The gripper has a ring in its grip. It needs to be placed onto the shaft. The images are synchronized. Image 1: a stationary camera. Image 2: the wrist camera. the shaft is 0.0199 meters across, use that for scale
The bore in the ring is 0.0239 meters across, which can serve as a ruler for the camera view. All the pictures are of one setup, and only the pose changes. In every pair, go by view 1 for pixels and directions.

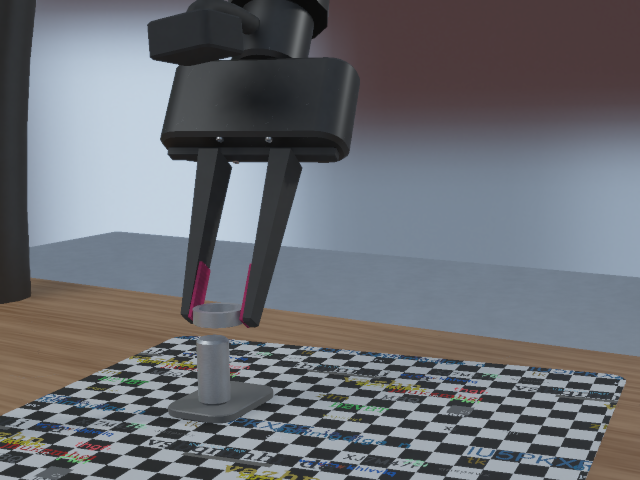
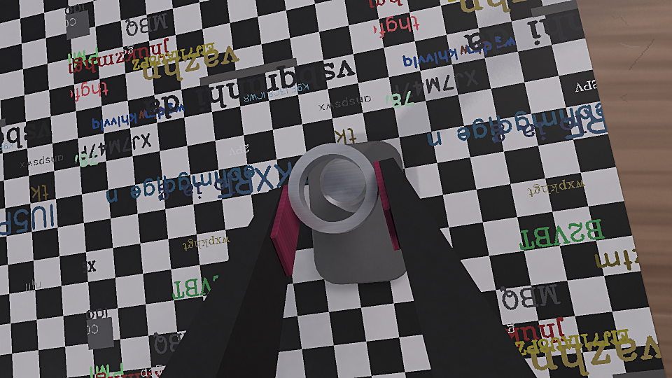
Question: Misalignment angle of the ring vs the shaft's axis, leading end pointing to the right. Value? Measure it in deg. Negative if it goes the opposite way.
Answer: 0
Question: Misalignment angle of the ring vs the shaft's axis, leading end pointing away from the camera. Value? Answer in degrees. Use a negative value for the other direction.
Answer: 0
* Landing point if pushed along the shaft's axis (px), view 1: [219, 336]
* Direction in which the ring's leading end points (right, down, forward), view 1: [0.02, 0.99, 0.15]

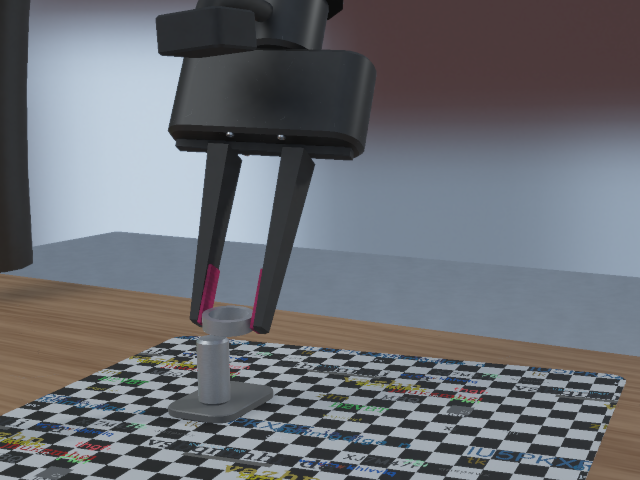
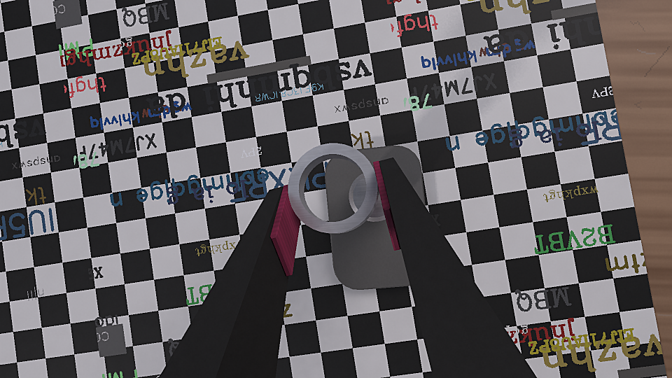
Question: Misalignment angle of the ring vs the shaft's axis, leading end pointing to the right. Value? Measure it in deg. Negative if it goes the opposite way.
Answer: 0
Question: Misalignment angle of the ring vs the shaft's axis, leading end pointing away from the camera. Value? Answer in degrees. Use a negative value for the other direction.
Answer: 6
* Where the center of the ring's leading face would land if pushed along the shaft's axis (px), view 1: [229, 341]
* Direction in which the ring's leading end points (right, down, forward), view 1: [0.00, 0.97, 0.25]

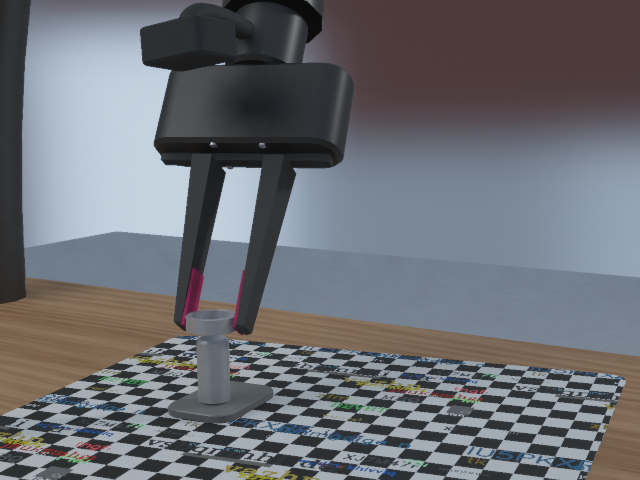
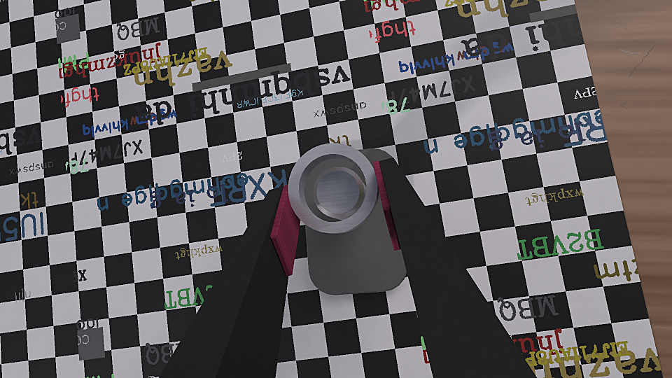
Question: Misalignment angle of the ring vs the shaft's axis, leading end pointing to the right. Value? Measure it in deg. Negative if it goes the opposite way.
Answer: 0
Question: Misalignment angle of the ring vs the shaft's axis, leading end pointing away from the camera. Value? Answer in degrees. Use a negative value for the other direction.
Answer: 0
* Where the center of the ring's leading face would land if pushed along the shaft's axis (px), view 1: [212, 338]
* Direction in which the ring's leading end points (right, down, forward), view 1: [0.02, 0.99, 0.15]

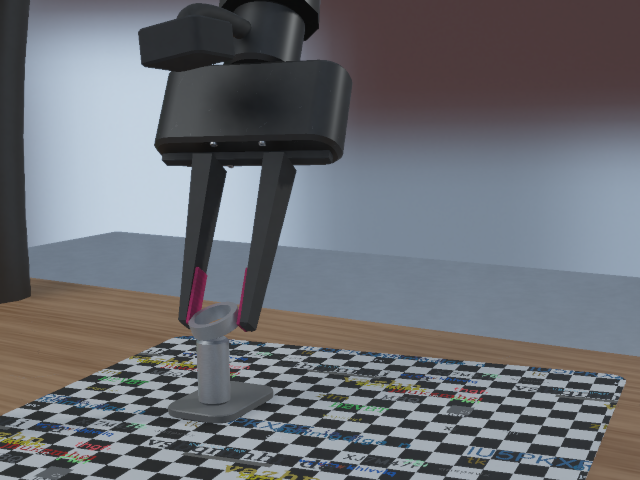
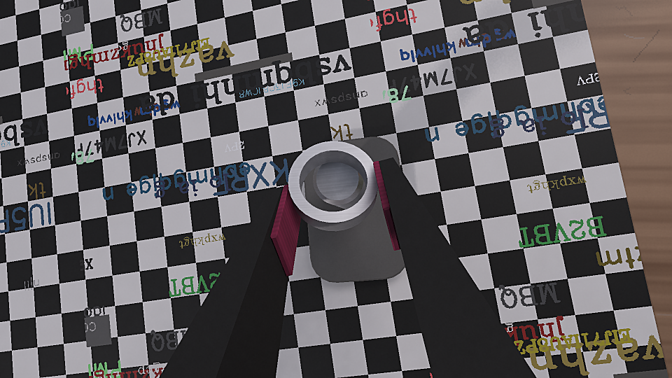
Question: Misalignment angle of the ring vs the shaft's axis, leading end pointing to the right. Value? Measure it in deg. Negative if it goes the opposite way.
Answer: 18
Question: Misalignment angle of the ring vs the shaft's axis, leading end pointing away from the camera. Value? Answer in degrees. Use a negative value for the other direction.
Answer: 11
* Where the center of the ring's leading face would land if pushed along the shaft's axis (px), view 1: [218, 336]
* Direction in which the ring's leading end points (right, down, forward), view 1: [0.30, 0.89, 0.35]
